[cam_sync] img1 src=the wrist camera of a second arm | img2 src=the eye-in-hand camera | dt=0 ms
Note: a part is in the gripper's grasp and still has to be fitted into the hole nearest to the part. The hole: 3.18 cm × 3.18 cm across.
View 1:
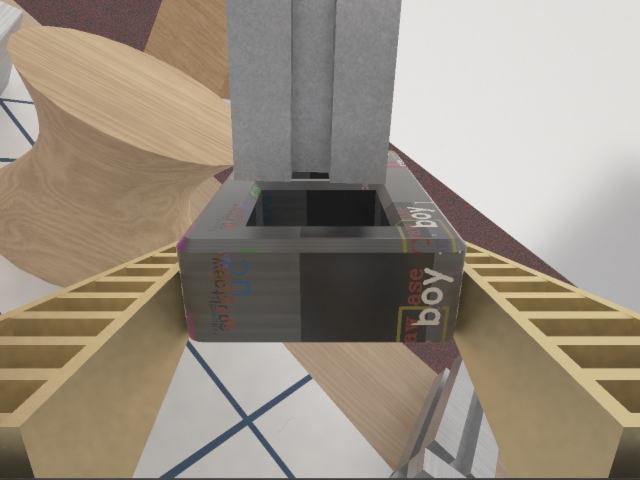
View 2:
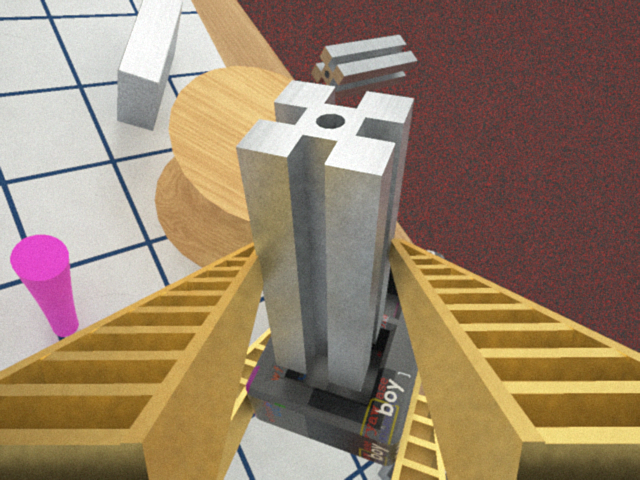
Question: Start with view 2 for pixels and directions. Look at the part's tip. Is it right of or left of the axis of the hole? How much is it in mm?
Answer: left, 2.6 mm
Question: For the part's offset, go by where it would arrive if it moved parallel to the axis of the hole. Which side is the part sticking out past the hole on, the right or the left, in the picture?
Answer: left
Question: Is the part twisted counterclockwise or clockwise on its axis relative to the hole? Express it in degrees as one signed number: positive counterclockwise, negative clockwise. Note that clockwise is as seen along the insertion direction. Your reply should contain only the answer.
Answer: 1.0
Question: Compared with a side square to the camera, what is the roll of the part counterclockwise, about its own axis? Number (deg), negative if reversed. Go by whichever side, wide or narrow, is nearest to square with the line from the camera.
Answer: -18.8
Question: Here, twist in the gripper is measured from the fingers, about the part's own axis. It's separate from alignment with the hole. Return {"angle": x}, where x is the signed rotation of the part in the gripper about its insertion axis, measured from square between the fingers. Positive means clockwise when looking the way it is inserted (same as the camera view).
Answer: {"angle": 19.3}
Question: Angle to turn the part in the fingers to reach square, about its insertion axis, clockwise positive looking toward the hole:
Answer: -19.3°
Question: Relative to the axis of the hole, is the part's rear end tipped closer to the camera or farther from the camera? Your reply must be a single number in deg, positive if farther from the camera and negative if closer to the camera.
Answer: -0.6
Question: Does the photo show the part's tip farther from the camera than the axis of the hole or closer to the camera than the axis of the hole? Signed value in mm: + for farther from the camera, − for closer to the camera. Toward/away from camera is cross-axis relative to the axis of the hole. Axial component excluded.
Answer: -1.8
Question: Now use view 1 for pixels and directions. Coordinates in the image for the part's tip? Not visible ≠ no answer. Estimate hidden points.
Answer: (310, 165)
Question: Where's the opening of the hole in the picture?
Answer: (318, 200)
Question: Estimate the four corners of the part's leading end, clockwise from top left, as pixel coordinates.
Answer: (253, 150), (368, 153), (385, 184), (234, 180)
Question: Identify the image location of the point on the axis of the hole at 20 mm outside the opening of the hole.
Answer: (318, 115)
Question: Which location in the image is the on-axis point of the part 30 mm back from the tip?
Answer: (313, 18)
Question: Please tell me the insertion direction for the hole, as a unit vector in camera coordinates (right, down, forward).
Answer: [0.00, 0.92, 0.39]
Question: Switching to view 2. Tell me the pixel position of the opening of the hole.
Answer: (339, 350)
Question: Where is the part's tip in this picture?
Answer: (331, 341)
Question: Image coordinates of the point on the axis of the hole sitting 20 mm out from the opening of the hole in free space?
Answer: (338, 319)
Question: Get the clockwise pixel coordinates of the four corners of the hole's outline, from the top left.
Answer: (314, 306), (391, 327), (368, 402), (283, 374)
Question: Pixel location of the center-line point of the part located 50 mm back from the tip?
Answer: (331, 245)
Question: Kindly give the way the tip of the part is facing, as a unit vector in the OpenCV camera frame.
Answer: [0.02, 0.69, 0.72]
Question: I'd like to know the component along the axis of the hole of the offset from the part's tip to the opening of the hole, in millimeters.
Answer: 9.3 mm
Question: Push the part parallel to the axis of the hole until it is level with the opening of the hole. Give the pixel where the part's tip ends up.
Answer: (332, 354)
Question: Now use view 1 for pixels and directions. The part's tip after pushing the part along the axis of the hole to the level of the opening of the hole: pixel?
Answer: (310, 203)
